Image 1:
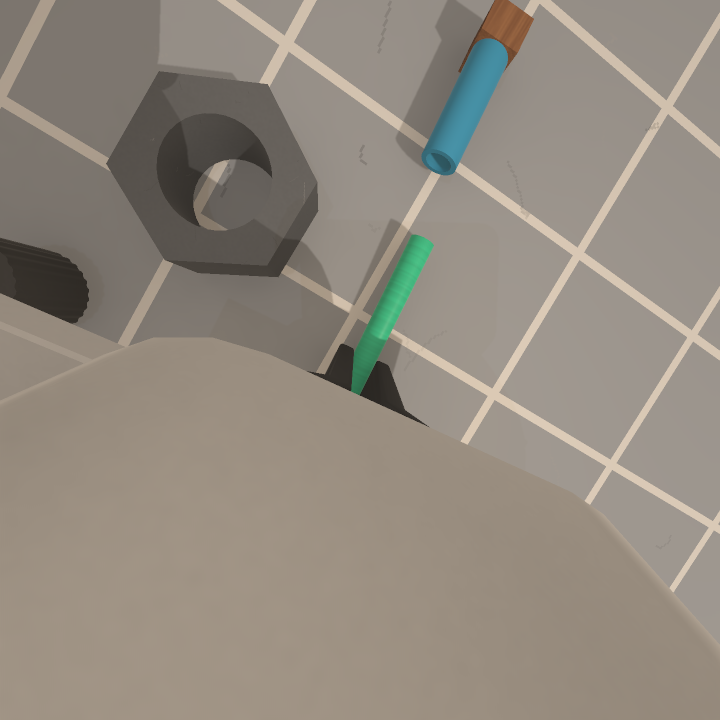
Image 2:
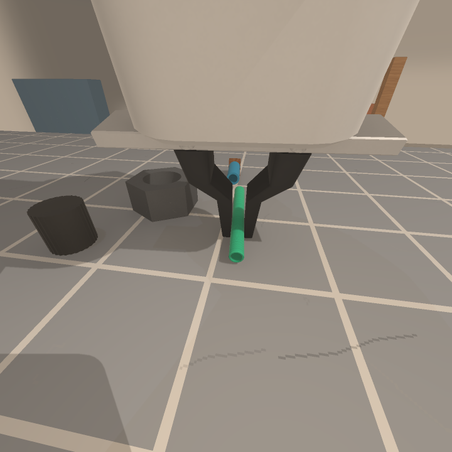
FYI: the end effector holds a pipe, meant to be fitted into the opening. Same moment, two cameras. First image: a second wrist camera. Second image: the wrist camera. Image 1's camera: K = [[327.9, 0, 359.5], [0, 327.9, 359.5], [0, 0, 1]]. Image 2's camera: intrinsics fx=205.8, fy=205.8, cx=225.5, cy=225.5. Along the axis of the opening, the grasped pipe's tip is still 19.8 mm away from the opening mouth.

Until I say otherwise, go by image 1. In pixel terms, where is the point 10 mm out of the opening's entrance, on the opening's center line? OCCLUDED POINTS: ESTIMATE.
[421, 197]
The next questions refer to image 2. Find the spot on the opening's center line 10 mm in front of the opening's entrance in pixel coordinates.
[232, 183]
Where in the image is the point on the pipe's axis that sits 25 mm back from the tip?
[238, 208]
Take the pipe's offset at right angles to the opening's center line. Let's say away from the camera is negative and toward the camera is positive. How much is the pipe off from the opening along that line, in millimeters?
-1.0 mm
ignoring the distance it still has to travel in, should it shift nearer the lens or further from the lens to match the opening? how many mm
nearer the lens, 1.0 mm
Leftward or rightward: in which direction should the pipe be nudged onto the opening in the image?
Leftward
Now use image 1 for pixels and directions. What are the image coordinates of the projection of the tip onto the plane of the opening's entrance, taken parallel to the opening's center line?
[454, 175]
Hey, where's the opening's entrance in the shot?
[438, 162]
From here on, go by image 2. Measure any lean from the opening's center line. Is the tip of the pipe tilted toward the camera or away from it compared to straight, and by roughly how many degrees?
Toward the camera, 2°
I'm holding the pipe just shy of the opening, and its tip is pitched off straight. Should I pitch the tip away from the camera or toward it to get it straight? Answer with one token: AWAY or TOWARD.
AWAY
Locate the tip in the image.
[239, 190]
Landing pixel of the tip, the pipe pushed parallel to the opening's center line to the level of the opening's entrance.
[240, 180]
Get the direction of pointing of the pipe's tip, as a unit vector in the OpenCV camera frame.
[0.07, -0.58, 0.81]
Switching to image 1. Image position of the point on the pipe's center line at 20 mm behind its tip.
[390, 306]
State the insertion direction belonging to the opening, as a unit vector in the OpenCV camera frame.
[0.44, -0.90, -0.05]
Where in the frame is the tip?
[422, 241]
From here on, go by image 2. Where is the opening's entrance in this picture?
[233, 178]
